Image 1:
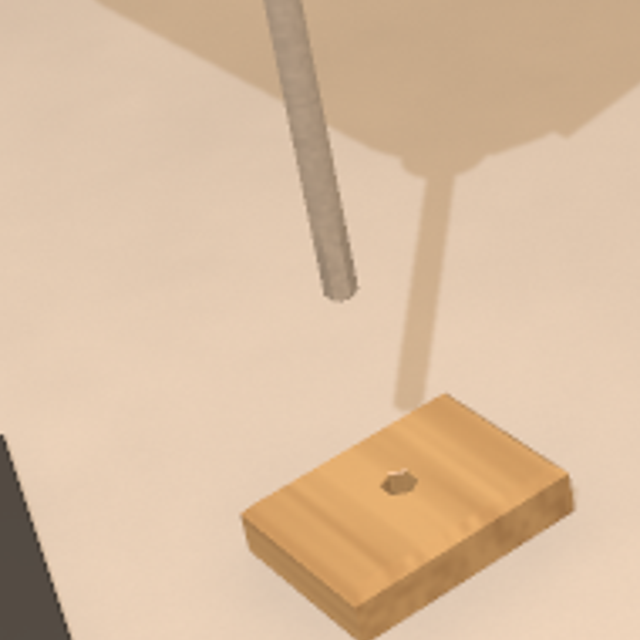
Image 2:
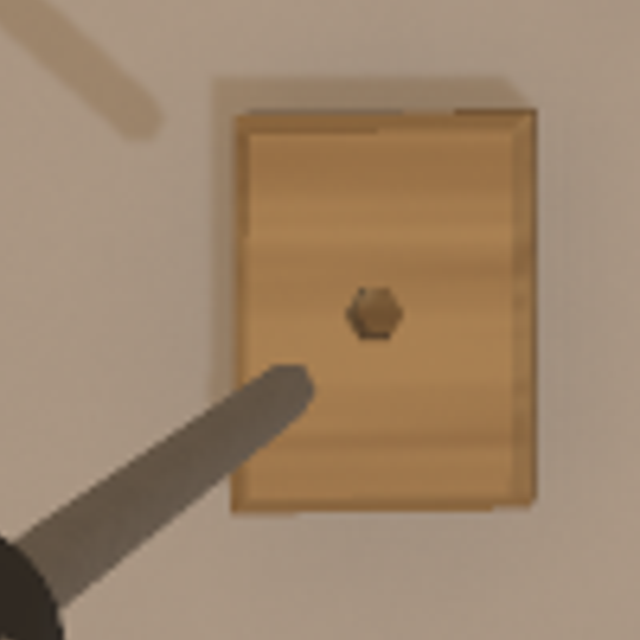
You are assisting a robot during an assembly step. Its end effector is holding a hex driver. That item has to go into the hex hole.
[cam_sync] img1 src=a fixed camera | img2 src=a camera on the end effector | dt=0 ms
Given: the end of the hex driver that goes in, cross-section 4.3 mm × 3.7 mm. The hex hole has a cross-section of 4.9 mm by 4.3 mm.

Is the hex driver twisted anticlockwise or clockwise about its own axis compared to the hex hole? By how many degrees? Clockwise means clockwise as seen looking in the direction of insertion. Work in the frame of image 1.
Hard to tell from this view: probably between 8 deg clockwise and 23 deg anticlockwise. I'd look again from closer, or from another side.
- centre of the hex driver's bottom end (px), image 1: (341, 293)
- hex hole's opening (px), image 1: (399, 482)
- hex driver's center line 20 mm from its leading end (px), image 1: (313, 153)
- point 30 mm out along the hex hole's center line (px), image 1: (361, 288)
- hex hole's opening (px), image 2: (373, 314)
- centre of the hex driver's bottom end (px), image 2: (289, 389)
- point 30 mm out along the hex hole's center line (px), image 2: (307, 361)
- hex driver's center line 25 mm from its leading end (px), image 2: (212, 445)
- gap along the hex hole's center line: 29.8 mm
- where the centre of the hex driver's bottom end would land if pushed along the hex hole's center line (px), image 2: (357, 339)
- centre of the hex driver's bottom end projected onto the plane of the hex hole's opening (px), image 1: (380, 485)
